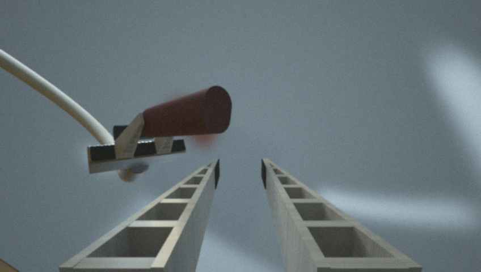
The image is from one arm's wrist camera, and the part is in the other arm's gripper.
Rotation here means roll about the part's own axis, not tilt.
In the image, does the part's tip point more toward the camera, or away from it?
Toward
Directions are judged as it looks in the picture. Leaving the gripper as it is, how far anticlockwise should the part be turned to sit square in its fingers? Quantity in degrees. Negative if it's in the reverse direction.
13
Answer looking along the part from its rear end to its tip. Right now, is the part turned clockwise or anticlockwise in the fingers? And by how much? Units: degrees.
13° anticlockwise
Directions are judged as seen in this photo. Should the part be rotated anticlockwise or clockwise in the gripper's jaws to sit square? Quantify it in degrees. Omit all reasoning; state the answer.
13° anticlockwise
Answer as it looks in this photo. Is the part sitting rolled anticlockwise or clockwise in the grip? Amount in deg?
13° clockwise
